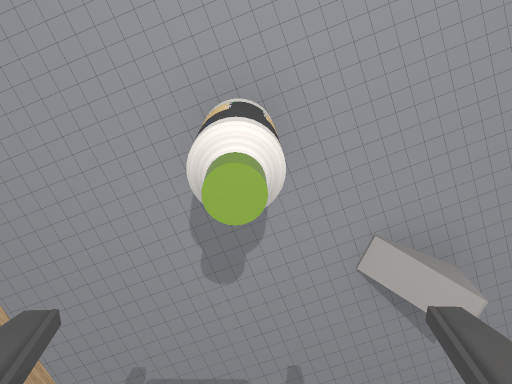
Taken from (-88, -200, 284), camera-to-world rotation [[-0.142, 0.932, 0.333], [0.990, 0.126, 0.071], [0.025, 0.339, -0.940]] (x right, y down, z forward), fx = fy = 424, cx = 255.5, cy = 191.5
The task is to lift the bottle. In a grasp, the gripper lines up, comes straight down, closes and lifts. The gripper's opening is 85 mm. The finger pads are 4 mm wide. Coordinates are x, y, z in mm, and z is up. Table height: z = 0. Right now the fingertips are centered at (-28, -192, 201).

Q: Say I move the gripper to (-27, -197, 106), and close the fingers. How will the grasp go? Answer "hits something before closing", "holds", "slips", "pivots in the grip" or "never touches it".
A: holds
